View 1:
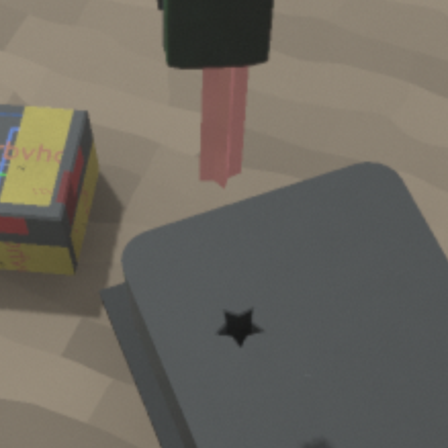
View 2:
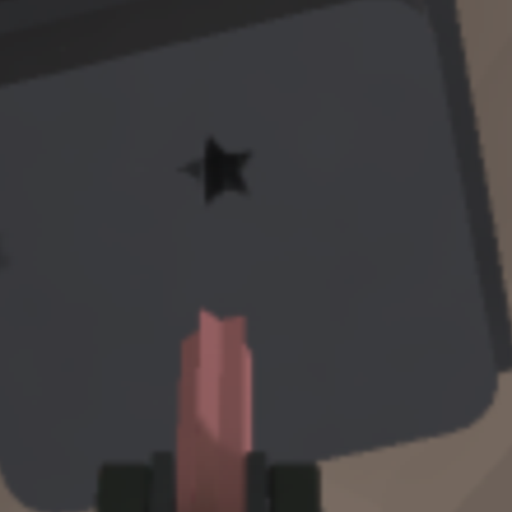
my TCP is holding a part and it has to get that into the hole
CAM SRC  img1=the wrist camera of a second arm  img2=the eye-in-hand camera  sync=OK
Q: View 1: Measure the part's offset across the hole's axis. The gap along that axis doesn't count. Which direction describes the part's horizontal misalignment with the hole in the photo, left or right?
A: Left
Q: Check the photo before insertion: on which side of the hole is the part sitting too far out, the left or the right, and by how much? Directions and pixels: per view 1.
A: The left, 1.8 mm
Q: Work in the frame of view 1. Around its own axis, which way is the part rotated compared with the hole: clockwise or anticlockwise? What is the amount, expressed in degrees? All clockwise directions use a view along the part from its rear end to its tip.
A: Anticlockwise, 13 degrees
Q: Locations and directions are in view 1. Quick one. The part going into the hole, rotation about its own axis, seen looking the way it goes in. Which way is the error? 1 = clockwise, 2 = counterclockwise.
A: 2
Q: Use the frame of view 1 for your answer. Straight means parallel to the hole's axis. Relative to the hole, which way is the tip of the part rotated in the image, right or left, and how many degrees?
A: Left, 5 degrees
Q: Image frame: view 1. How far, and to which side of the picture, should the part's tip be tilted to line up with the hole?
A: 5° to the right
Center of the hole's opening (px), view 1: (239, 326)
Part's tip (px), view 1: (218, 171)
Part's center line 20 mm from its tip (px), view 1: (222, 86)
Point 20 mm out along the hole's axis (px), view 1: (235, 267)
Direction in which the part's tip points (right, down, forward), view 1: [-0.07, 0.45, 0.89]
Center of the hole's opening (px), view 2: (218, 172)
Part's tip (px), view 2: (217, 337)
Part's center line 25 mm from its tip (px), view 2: (214, 481)
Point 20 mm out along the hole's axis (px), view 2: (219, 239)
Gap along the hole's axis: 47.8 mm
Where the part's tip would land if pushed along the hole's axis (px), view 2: (216, 159)
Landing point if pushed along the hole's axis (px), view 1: (230, 328)
